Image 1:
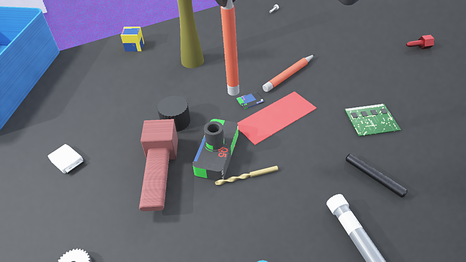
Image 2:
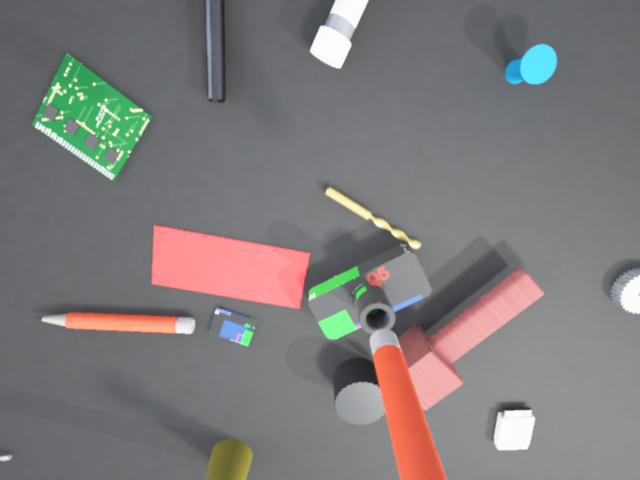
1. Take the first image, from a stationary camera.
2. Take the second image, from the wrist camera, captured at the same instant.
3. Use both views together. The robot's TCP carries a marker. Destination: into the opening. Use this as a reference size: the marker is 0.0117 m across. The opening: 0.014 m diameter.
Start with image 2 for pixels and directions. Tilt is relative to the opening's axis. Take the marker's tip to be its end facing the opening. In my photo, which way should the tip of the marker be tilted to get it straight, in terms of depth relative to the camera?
Away from the camera
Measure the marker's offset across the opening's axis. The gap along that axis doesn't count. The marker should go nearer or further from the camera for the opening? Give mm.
Further, 27.1 mm.
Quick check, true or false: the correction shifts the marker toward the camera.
False
